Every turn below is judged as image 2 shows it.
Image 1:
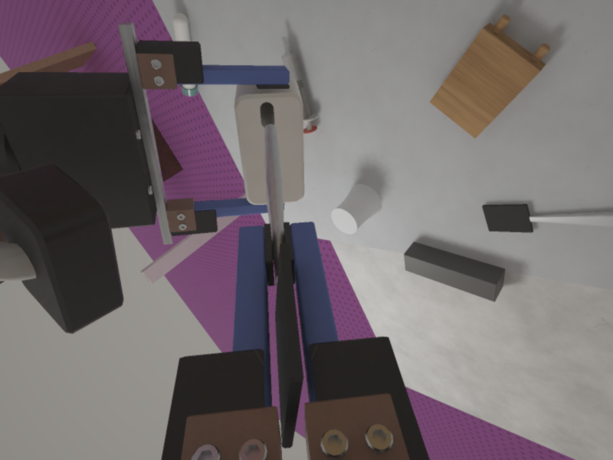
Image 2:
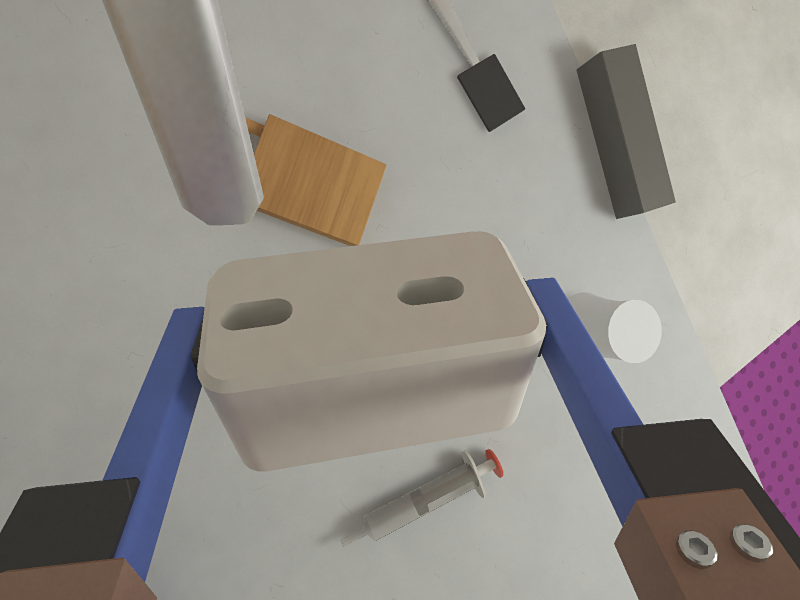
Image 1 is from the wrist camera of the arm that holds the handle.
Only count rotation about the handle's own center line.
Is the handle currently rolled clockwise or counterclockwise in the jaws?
Clockwise

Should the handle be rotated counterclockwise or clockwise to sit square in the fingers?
Counterclockwise
